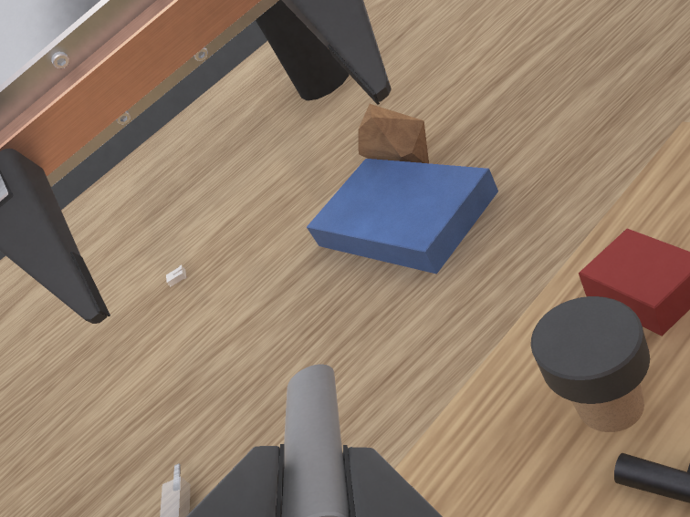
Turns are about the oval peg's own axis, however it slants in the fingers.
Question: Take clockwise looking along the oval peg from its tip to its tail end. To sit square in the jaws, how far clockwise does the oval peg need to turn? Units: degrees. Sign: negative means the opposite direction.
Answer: -32
